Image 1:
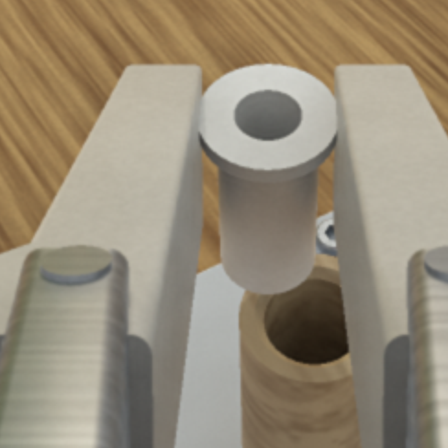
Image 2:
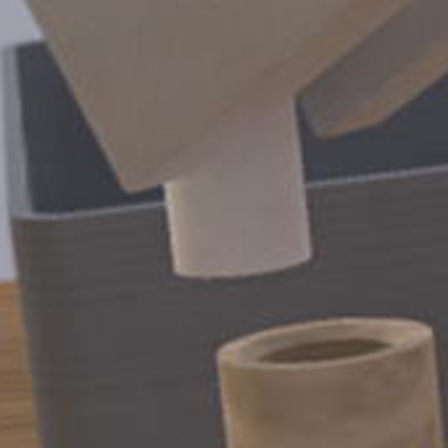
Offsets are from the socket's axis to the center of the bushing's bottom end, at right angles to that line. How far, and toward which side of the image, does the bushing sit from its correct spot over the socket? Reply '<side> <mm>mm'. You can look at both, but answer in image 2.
left 5.8mm
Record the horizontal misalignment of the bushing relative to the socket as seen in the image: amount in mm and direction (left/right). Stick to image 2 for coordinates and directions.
5.8 mm left
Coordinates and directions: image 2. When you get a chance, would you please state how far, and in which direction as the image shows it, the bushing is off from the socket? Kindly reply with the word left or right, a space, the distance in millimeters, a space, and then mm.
left 5.8 mm
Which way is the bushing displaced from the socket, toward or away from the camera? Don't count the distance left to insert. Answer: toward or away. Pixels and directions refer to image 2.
toward
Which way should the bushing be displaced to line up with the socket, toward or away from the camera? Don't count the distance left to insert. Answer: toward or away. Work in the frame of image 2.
away
